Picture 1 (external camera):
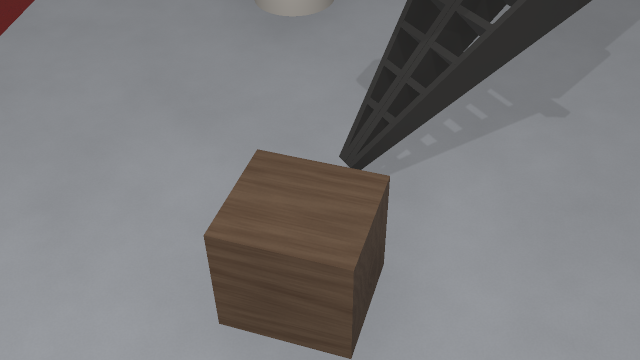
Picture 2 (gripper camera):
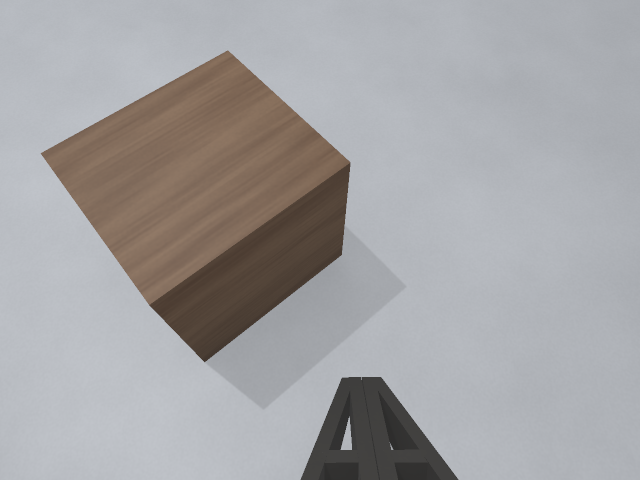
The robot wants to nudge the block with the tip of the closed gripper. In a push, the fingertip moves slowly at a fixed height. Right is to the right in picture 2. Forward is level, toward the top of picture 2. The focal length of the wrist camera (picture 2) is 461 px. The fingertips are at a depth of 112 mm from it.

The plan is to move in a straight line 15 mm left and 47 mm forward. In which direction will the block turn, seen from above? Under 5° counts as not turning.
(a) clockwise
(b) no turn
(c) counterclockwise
c
